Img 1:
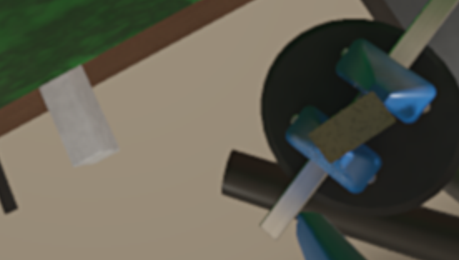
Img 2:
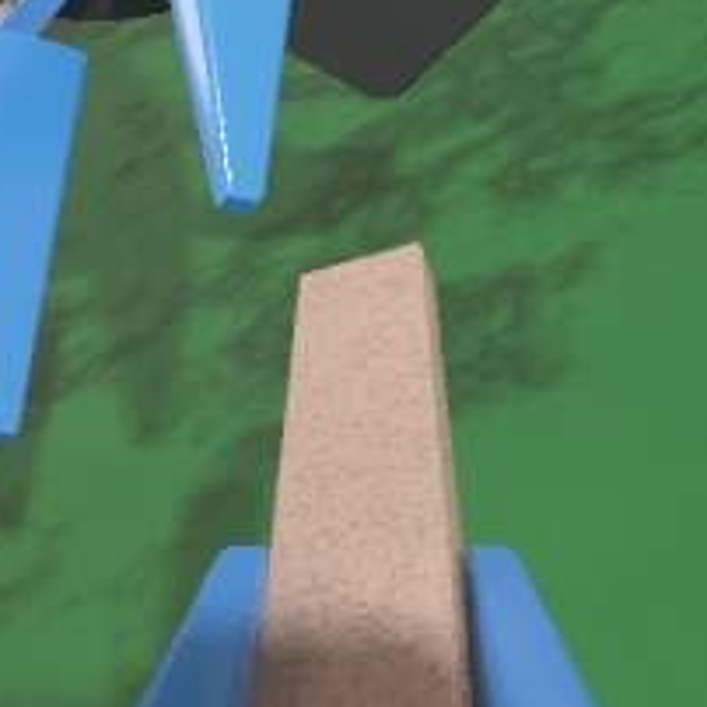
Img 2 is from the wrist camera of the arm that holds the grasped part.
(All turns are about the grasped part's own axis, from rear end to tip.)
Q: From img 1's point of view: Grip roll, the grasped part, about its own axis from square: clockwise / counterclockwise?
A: clockwise
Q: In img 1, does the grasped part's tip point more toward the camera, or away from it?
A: toward
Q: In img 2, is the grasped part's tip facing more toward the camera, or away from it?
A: away
